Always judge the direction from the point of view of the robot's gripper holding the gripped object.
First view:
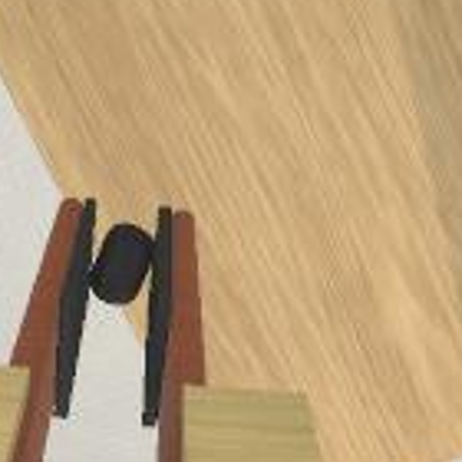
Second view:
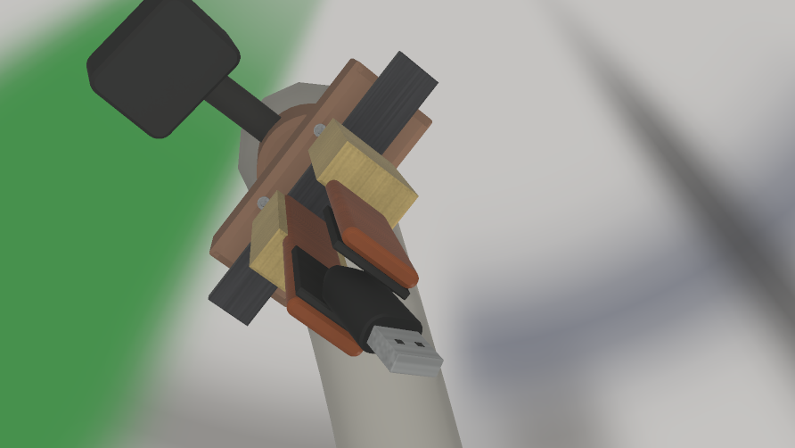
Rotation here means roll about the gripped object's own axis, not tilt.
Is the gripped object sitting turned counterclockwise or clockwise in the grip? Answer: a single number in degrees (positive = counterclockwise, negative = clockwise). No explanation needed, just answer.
-18
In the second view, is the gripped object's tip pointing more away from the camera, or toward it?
Toward
